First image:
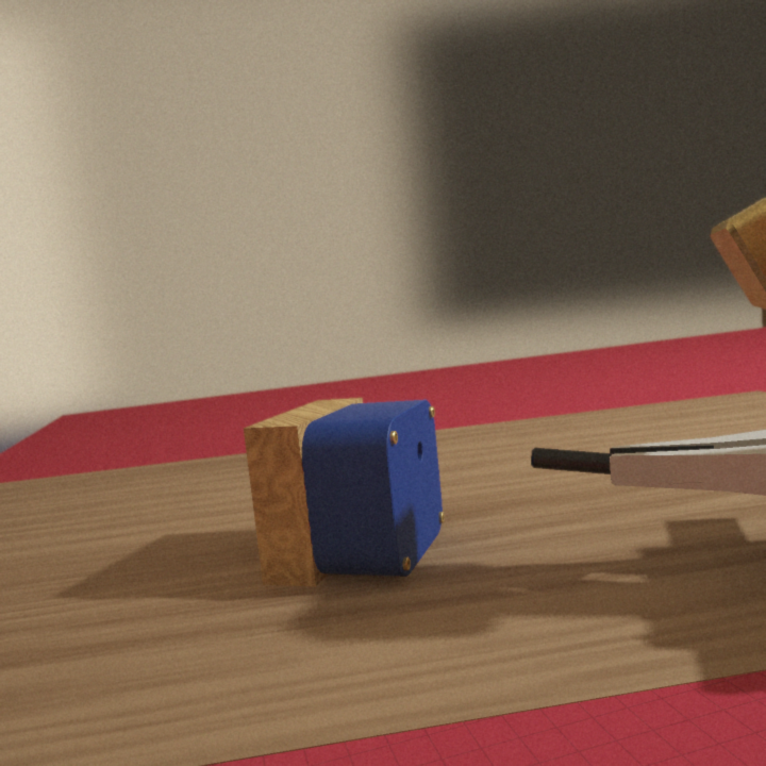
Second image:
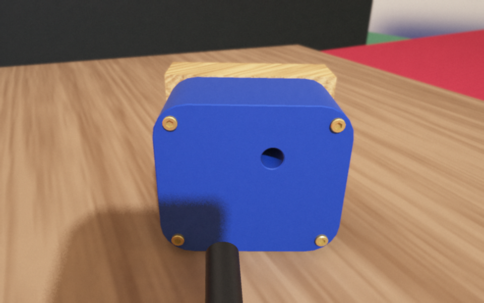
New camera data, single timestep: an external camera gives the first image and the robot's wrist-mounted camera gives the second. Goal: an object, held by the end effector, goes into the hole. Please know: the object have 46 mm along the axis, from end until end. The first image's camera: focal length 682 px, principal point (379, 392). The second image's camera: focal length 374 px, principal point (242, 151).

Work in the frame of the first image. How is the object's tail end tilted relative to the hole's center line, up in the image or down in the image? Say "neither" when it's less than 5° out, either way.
down
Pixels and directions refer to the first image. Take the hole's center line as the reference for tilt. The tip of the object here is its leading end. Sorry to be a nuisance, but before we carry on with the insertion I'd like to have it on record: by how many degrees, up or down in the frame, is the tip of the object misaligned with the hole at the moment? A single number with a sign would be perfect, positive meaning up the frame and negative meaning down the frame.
+6°
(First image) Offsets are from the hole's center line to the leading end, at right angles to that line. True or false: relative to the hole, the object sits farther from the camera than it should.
False
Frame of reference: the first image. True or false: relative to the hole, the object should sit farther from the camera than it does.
True
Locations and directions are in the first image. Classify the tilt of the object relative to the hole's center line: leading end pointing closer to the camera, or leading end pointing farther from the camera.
closer
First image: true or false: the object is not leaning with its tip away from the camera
true
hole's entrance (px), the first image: (420, 451)
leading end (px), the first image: (531, 457)
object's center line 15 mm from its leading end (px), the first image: (581, 461)
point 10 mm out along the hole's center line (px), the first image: (448, 450)
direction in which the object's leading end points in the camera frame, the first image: [-0.96, -0.06, 0.26]
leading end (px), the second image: (222, 250)
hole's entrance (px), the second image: (272, 158)
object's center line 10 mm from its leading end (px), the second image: (223, 293)
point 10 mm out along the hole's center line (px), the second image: (275, 175)
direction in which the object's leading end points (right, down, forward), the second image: [-0.07, -0.55, 0.83]
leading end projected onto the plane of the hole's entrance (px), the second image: (226, 158)
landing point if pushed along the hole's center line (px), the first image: (409, 460)
